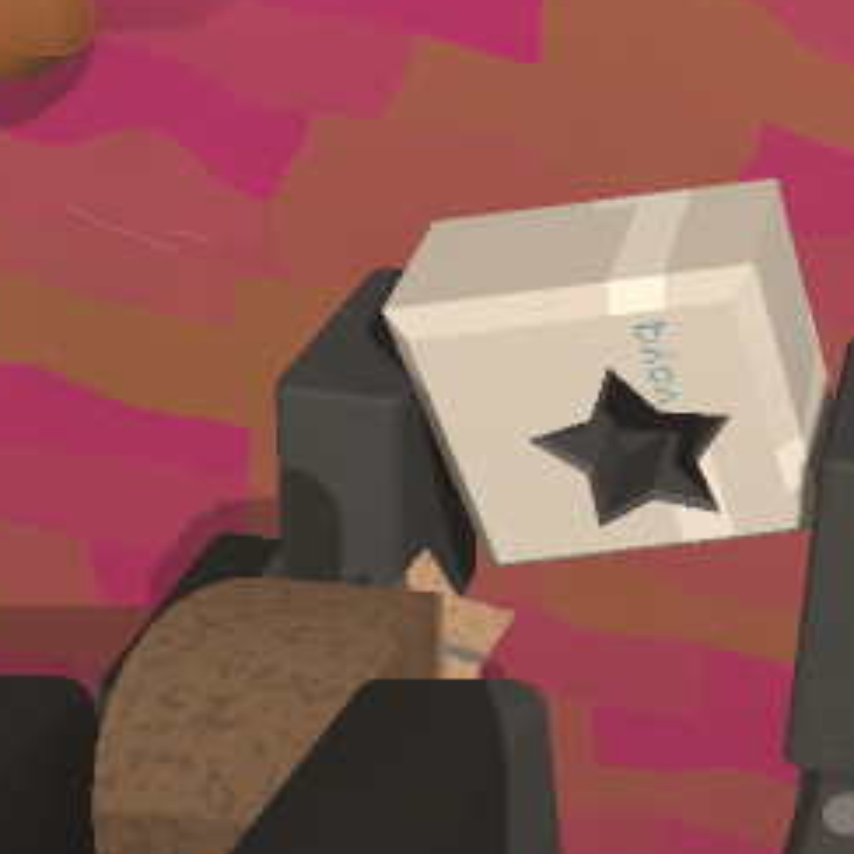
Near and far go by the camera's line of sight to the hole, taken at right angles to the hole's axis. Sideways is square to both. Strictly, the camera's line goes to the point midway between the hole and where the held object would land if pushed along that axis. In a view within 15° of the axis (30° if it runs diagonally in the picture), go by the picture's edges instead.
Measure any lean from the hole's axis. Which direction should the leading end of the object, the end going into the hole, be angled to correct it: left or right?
left
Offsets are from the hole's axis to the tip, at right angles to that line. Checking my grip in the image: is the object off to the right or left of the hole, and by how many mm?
Left, 9.9 mm
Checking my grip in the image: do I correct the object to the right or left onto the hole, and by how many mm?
Right, 9.9 mm
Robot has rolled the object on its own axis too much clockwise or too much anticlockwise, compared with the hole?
clockwise
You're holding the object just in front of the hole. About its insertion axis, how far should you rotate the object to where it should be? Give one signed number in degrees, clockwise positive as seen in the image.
-12.9°
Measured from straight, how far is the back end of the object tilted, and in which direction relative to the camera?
12.4°, toward the camera
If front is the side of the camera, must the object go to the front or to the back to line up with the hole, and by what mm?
To the back, 1.4 mm.
